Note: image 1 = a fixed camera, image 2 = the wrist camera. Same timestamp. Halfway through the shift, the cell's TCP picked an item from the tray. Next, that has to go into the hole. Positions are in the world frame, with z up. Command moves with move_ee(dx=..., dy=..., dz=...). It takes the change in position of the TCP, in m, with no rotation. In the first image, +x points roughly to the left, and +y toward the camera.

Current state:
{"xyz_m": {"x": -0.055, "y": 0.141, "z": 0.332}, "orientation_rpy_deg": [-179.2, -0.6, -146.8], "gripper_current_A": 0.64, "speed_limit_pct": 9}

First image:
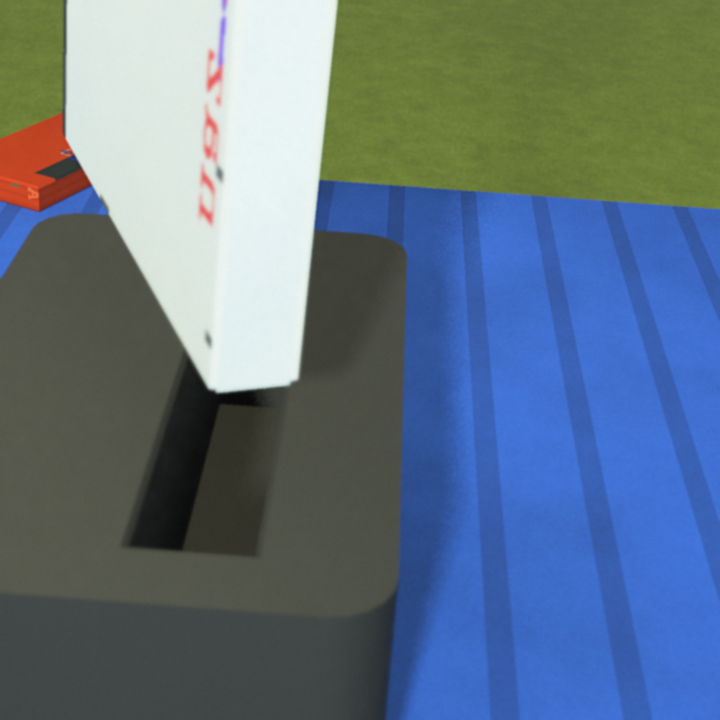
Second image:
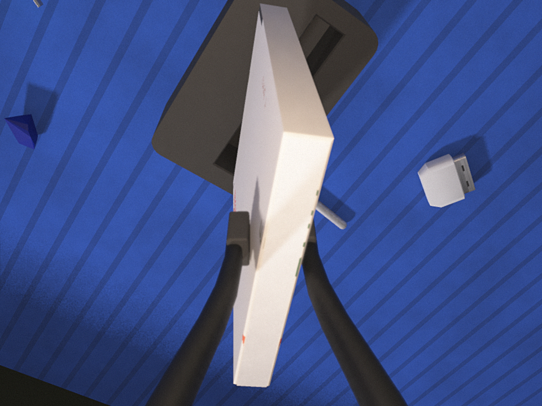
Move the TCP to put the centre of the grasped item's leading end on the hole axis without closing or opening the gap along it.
move_ee(dx=-0.012, dy=0.003, dz=0.000)

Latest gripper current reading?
0.64 A
